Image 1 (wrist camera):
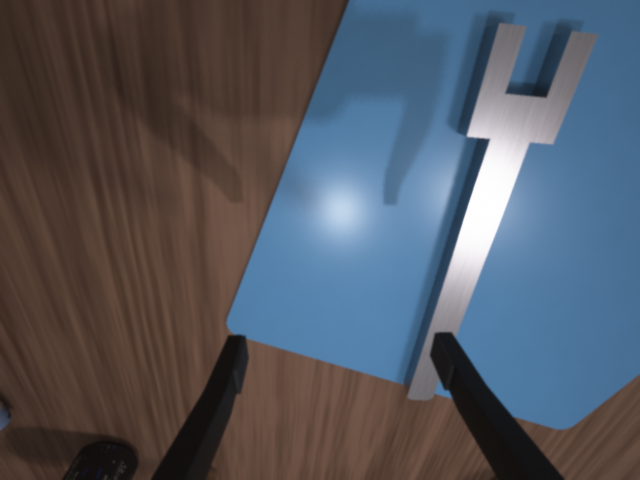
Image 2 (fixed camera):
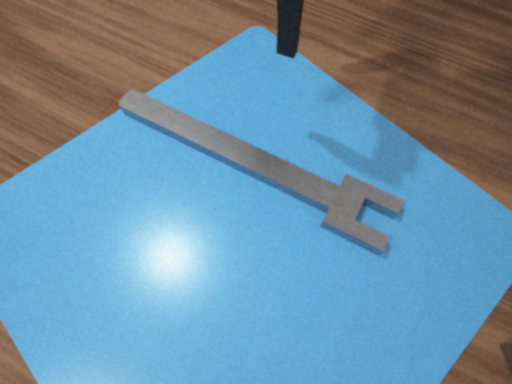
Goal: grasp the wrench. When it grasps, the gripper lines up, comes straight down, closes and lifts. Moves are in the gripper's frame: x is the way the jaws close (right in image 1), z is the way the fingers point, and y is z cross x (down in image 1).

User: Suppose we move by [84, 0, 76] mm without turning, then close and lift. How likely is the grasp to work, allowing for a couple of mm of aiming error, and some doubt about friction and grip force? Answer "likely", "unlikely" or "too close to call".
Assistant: likely

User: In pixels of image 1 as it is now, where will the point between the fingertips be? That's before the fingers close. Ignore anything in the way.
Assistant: [466, 249]

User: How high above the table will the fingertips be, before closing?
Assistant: 7 mm
